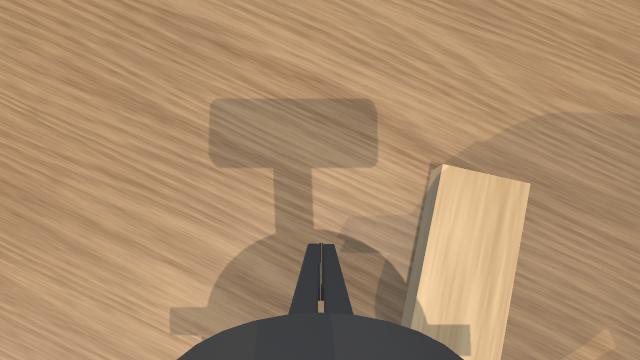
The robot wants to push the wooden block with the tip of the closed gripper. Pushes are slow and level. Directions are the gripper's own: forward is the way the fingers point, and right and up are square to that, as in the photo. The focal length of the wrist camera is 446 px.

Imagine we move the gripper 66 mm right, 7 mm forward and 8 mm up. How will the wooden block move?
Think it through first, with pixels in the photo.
The push goes from (321, 249) to (494, 220).
In the photo, it goes mostly right.
The center of mass is at (462, 262).
The push's line passes above the center of mass.
Pushing right, above the center of mass, turns it clockwise.
Answer: It slides, and turns clockwise by about 35° (seen from above).

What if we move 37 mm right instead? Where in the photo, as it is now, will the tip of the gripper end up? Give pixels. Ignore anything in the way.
(418, 249)

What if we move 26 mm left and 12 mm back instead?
(246, 271)

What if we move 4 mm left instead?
(310, 248)

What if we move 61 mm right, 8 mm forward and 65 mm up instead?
(516, 73)

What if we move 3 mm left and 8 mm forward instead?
(314, 235)
